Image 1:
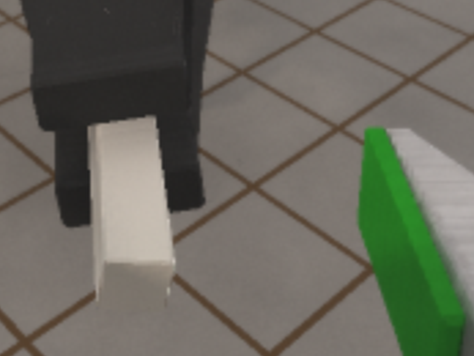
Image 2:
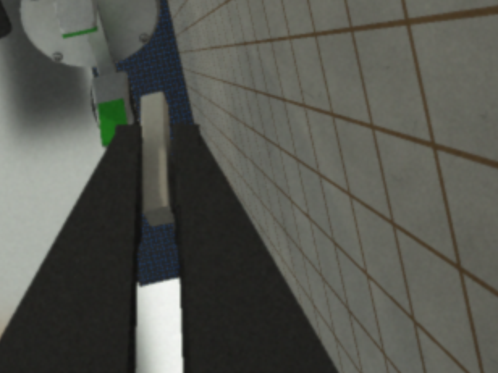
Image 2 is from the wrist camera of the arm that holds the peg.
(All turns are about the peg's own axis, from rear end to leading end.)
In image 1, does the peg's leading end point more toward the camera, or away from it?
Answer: Toward

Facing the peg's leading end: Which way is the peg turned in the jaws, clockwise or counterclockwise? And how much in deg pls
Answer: Clockwise, 16 deg
